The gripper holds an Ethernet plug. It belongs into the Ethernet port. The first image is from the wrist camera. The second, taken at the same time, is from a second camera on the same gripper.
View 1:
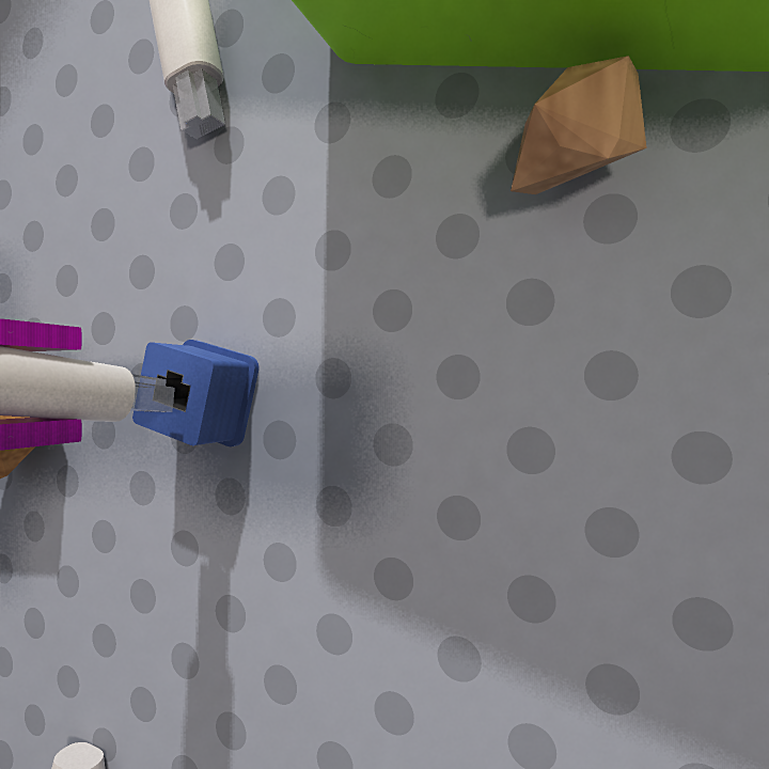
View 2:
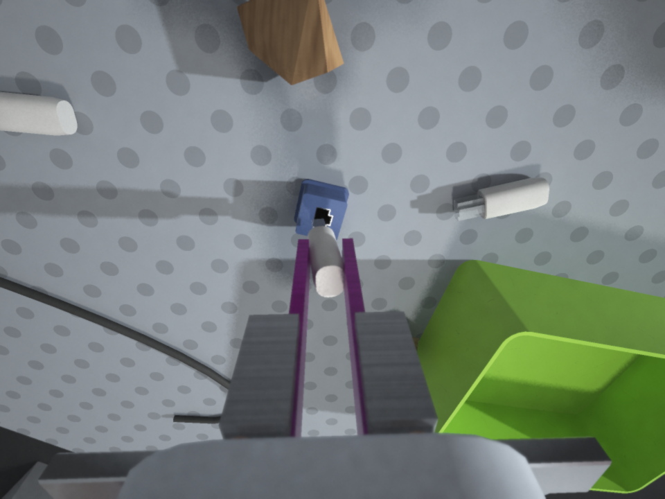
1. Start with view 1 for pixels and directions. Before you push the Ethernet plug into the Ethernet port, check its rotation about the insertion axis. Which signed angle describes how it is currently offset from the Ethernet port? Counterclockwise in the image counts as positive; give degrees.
+15°

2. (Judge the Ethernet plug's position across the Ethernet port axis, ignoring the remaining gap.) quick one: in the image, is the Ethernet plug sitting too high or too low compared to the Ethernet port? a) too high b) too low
b

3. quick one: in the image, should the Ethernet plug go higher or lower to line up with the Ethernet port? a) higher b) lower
a

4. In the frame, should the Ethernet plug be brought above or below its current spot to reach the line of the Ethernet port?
Above

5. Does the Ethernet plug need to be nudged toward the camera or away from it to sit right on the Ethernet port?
Away from it

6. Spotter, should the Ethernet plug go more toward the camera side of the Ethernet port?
No

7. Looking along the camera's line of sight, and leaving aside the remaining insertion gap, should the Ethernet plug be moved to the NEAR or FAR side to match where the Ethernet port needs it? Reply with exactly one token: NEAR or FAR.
FAR

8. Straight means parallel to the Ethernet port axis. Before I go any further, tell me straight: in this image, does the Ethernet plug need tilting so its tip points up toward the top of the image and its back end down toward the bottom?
Yes
